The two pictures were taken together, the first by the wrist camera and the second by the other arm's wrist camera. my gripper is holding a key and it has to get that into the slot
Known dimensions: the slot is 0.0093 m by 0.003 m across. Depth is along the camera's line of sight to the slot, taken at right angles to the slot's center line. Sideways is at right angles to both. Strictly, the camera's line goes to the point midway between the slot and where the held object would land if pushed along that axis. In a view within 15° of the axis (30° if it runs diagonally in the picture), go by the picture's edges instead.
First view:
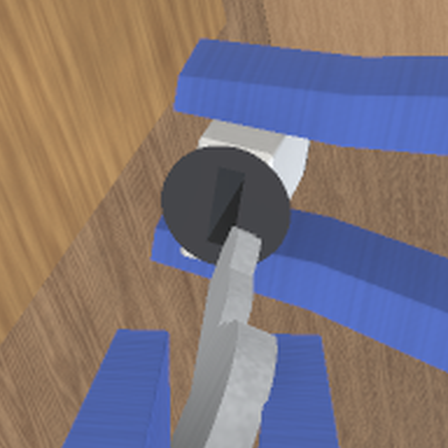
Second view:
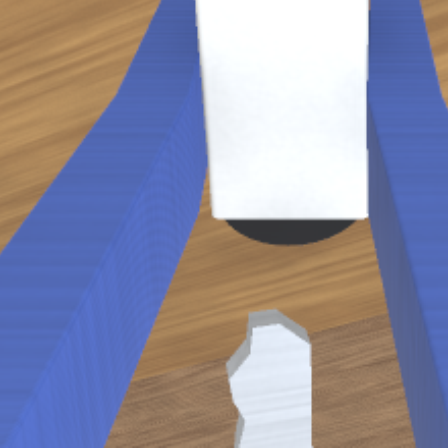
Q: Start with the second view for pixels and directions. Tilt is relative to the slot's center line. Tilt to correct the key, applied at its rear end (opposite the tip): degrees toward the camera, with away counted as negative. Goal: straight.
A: -10°
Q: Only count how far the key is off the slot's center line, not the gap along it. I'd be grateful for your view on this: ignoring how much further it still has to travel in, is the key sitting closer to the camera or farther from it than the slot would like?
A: closer
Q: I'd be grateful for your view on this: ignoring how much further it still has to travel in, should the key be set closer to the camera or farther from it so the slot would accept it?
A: farther
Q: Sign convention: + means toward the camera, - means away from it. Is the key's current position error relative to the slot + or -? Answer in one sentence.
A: The error is +.
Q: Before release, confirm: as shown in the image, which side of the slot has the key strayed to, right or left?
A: Left
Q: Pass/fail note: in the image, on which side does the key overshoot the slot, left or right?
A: Left
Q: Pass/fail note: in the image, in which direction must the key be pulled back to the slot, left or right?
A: Right
